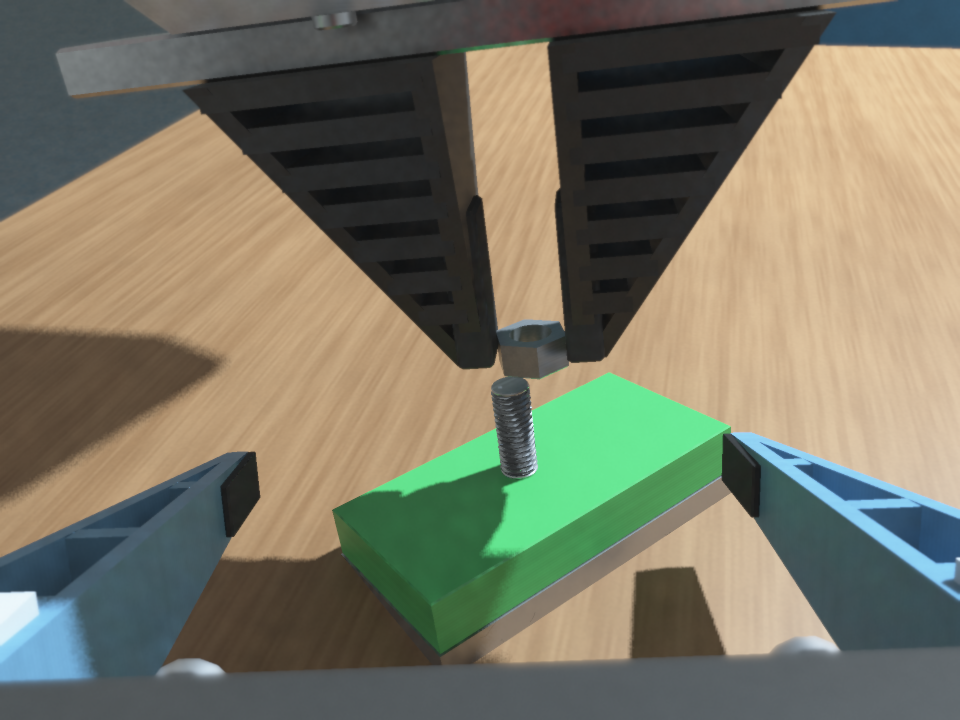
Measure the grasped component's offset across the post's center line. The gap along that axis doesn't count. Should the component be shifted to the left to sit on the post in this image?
Yes
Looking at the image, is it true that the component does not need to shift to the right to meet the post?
Yes
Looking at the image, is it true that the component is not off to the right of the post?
No
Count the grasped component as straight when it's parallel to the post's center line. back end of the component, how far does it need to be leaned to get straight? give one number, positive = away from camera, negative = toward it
-2°
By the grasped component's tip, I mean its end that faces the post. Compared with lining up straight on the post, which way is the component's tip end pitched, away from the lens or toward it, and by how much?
Toward the lens, 2°
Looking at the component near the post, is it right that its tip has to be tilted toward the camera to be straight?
No
